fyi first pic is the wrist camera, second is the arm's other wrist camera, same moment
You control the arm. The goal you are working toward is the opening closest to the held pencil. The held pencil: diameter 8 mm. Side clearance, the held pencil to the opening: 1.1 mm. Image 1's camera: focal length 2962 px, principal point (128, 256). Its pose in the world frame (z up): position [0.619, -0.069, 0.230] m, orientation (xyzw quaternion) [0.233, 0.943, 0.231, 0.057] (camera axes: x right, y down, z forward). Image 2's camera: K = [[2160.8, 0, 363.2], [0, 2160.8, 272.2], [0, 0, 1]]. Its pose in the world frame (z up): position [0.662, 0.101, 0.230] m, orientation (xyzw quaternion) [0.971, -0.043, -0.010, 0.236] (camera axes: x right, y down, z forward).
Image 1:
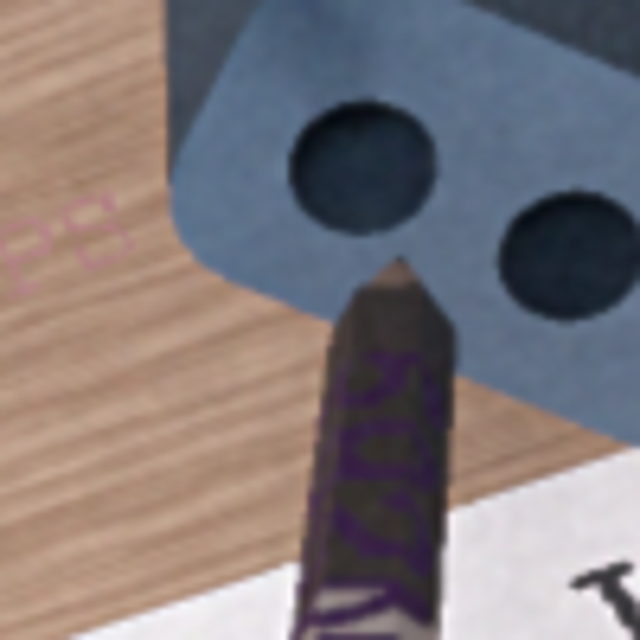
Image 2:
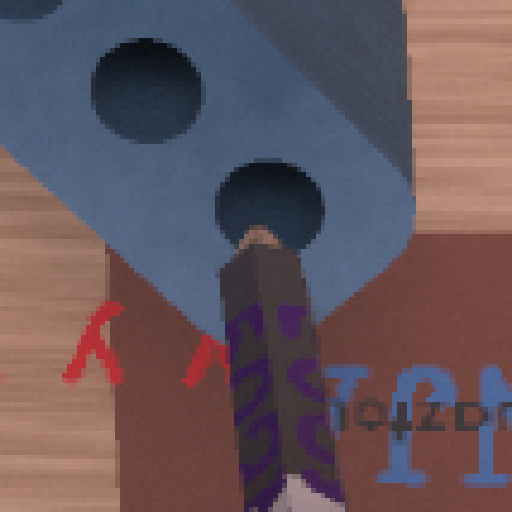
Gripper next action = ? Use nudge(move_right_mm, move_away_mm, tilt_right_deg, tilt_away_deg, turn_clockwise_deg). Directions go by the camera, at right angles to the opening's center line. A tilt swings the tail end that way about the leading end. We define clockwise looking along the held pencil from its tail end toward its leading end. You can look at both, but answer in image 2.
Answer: nudge(1.1, 2.8, -7, -2, 0)
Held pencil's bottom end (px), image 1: (400, 262)
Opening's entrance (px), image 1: (363, 168)
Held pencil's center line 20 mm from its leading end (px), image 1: (385, 416)
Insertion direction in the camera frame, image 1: [0.00, -0.46, 0.89]
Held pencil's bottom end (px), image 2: (255, 225)
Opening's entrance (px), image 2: (269, 209)
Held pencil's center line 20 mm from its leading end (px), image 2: (273, 345)
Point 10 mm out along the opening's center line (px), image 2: (265, 258)
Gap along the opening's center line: 9.1 mm
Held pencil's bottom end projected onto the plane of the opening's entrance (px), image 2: (260, 181)
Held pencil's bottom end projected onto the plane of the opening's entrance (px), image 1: (389, 199)
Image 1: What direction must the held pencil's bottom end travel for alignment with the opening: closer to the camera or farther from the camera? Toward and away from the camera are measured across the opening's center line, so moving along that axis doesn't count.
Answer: Closer
